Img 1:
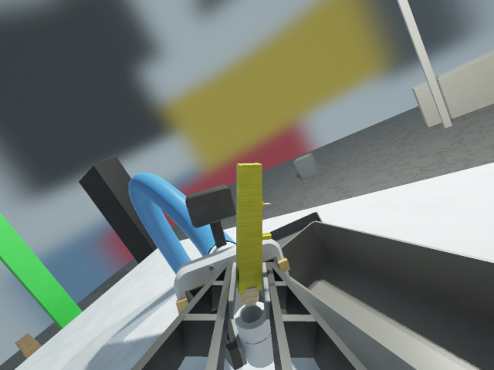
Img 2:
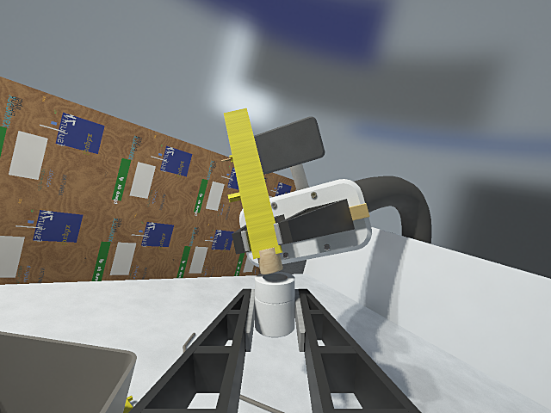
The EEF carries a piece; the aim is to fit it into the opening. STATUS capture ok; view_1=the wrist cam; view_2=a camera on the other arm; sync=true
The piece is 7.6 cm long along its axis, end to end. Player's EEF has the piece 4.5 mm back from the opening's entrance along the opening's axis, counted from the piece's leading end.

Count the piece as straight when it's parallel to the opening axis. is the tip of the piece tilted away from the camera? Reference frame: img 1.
yes
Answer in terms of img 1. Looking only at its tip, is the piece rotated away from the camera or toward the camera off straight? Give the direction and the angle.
Away from the camera, 5.1°
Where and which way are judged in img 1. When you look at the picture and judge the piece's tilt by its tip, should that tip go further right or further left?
The tip should go further right.
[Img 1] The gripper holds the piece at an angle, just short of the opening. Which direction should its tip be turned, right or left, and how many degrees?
Right, 13.6 degrees
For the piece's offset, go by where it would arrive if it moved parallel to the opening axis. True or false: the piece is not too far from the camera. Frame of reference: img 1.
False
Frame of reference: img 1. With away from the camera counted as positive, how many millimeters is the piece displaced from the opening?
5.9 mm
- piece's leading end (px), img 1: (249, 299)
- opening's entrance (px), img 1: (251, 313)
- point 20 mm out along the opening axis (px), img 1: (242, 280)
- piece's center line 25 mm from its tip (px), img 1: (249, 258)
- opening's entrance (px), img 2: (274, 277)
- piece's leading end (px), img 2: (272, 271)
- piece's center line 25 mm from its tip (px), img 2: (259, 217)
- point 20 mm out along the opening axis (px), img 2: (274, 235)
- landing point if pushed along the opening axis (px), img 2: (272, 281)
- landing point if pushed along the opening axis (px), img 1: (251, 306)
